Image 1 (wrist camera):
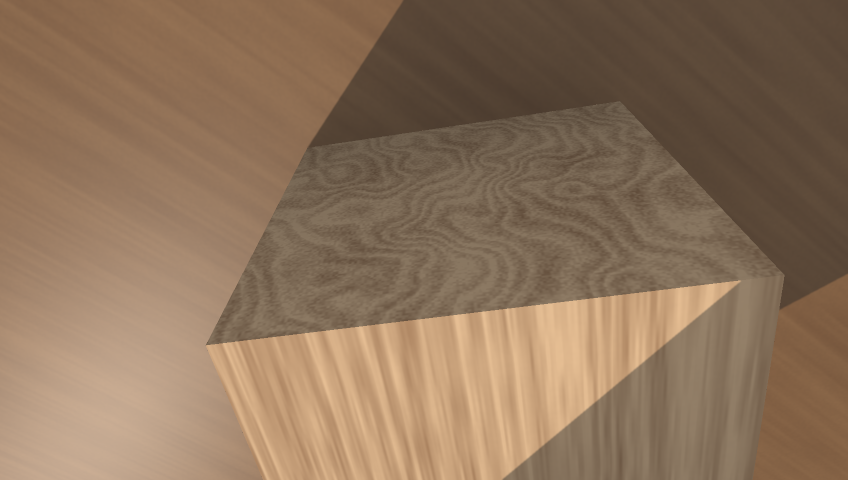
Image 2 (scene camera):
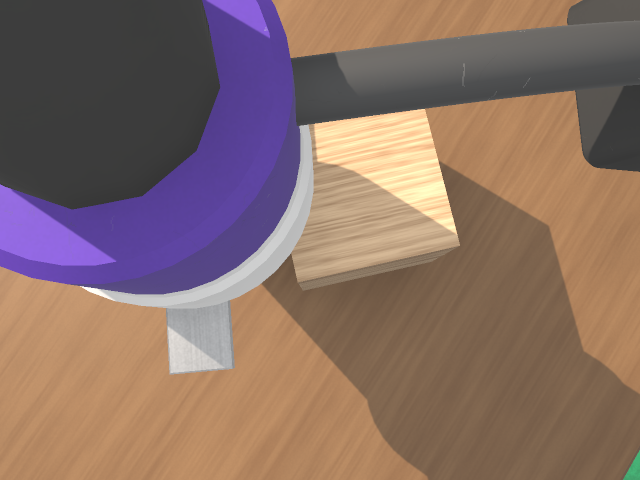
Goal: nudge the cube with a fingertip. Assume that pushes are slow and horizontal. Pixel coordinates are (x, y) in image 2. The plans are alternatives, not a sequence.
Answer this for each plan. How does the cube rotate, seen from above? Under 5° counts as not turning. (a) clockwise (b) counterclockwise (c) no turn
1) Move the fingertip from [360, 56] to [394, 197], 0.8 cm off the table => a
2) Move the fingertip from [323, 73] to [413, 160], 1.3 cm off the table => a
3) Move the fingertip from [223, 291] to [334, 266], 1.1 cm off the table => b
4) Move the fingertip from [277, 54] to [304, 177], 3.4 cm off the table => b
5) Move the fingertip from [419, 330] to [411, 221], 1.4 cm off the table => b
